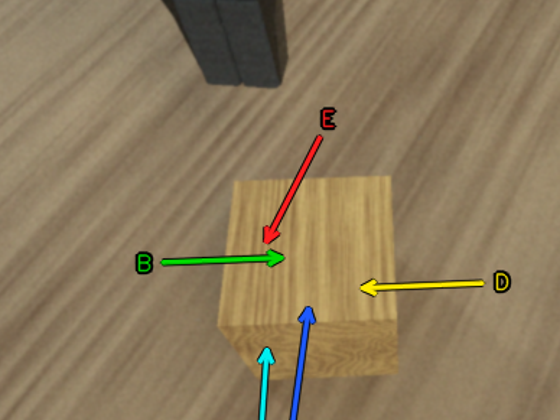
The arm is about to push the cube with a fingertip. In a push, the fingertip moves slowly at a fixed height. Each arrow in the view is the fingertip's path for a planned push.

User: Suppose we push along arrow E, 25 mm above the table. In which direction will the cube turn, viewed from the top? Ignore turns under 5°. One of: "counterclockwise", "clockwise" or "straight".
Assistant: counterclockwise
